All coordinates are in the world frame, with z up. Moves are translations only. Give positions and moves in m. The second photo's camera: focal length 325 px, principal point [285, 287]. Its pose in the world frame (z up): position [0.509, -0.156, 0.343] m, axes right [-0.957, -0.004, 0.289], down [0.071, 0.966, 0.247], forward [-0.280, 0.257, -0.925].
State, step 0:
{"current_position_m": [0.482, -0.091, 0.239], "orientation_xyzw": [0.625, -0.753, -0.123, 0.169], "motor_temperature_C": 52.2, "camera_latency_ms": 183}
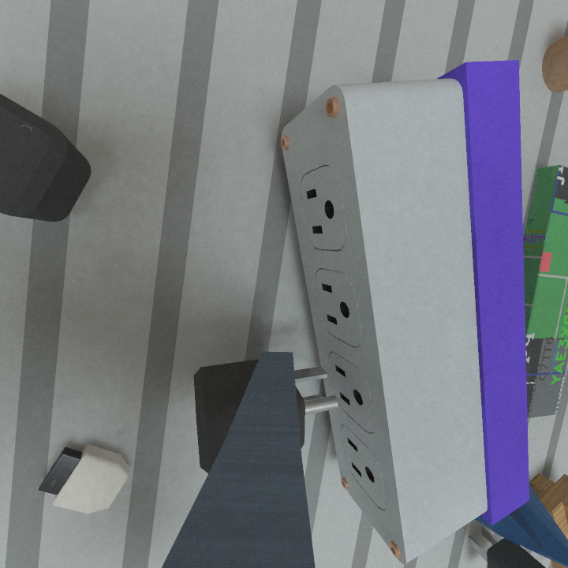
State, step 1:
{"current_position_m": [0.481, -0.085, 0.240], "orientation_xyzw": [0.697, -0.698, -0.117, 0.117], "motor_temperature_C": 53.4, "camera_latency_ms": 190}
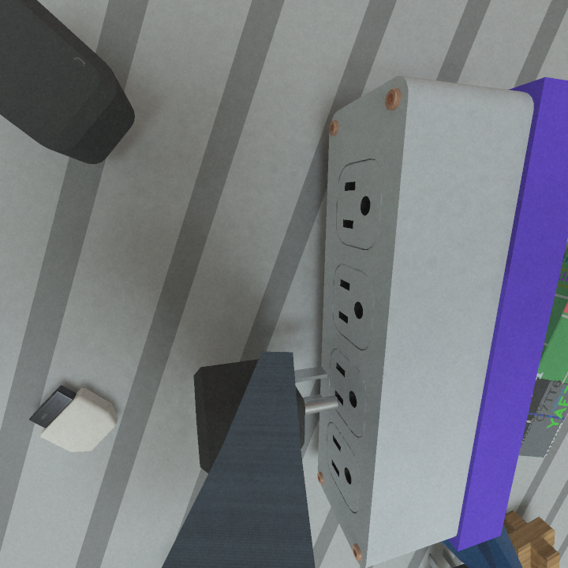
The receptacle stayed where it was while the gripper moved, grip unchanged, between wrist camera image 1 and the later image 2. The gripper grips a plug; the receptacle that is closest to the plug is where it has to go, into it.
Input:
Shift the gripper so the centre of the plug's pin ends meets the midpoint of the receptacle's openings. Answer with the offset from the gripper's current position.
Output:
[-0.007, 0.000, 0.000]

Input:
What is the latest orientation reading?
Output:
[0.697, -0.698, -0.117, 0.117]
